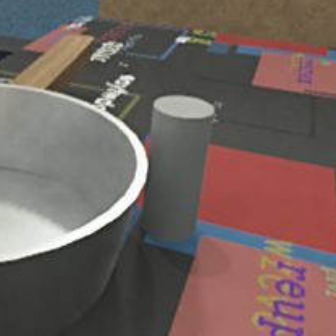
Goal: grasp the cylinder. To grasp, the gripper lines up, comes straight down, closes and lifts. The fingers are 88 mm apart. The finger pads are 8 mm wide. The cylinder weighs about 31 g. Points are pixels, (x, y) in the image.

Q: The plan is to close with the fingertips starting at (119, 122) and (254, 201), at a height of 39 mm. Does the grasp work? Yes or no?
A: Yes
